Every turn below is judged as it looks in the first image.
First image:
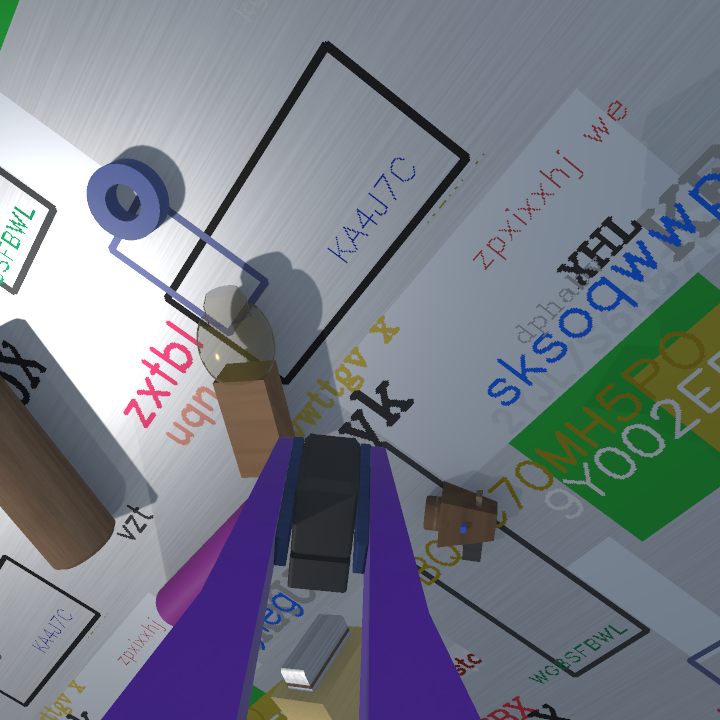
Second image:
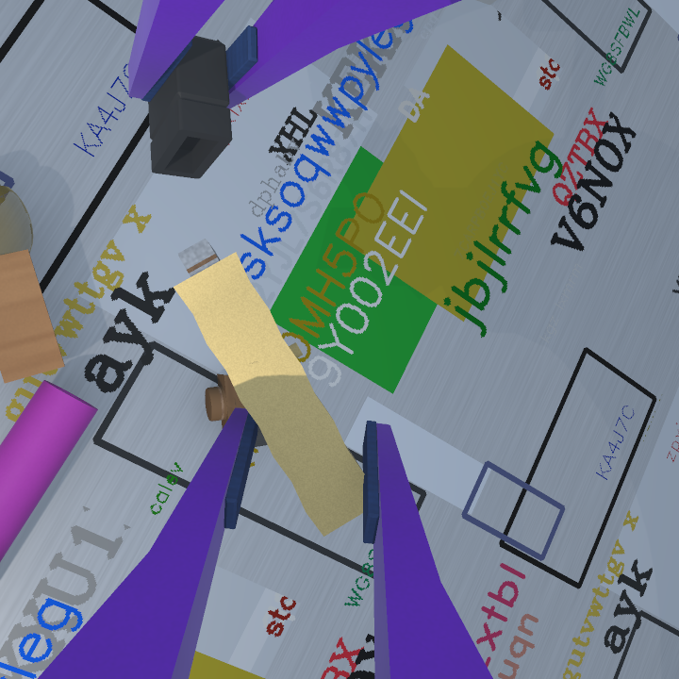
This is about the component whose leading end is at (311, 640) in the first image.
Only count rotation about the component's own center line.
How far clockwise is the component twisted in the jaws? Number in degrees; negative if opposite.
-5
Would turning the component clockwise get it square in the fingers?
yes
